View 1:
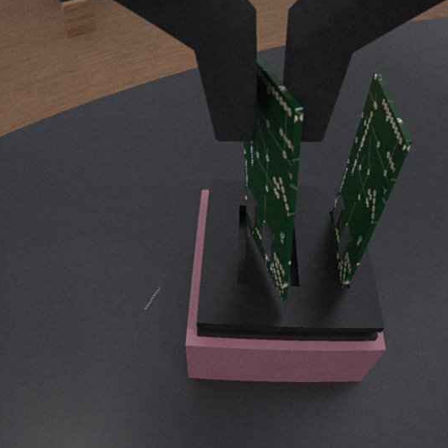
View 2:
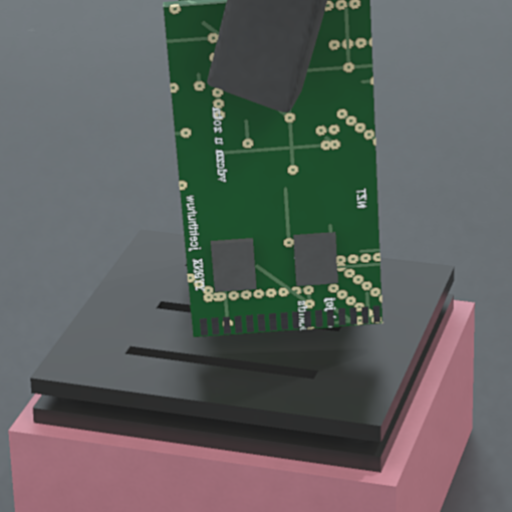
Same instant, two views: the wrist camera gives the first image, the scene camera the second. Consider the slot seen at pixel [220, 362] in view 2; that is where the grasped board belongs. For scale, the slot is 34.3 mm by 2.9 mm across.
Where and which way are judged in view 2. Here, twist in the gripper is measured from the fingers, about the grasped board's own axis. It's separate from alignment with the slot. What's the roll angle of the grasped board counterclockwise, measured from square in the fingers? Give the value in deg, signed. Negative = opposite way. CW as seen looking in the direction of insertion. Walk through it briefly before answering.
Across its leading end, its midline runs from (193, 335) to (382, 321)
Square in the fingers, that would run from (197, 317) to (380, 339)
So it's rolled about 19° counterclockwise
=> 19
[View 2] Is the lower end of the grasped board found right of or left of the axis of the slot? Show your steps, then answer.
Leading end at (287, 328), slot at (220, 362)
Gap along the axis ≈ 4.3 mm
Pushed straight in, it lands at (288, 349)
Its miss has a component of 67.9 px right
Scale that way ≈ 5.75 px/mm
Offset = 67.9 / 5.75 = 11.8 mm
=> Right
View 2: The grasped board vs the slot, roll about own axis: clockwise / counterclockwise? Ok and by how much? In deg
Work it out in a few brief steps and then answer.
Across its leading end, its midline runs from (193, 335) to (382, 321)
Matched to the slot, that would run from (197, 317) to (380, 339)
So it's rolled about 19° counterclockwise
=> 19° counterclockwise
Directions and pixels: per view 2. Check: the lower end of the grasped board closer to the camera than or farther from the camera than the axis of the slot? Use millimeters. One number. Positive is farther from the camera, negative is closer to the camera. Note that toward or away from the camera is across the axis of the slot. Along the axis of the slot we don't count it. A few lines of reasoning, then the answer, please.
View 2: leading end at (287, 328), slot at (220, 362)
View 1: leading end at (265, 259), slot at (242, 241)
Let g be the gap along the axis, d the offset away from view 2's camera, and s the offset to the right in view 2
s ≈ 11.8 mm
In view 2 it looks 5.4 mm out along the axis: 0.86 g + 0.51 d - 0.01 s = 5.4
In view 1 it looks 7.7 mm across the axis (right is positive): 0.93 d + 0.37 s = 7.7
Solving: g = 4.3 mm, d = 3.6 mm
=> 3.6
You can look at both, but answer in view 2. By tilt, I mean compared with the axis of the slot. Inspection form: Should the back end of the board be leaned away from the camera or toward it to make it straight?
The back end should be leaned 6° away from the camera.
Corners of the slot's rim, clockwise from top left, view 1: (239, 205), (247, 205), (246, 284), (237, 283)
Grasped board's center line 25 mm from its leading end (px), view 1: (266, 202)
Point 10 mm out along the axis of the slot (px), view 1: (245, 221)
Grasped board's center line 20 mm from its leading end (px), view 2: (281, 232)
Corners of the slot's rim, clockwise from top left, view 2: (130, 345), (318, 370), (313, 379), (124, 354)
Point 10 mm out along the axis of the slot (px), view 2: (218, 311)
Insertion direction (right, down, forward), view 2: [0.02, 0.90, 0.42]
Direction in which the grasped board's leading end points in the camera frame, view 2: [0.06, 0.86, 0.51]
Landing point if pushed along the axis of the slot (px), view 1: (263, 267)
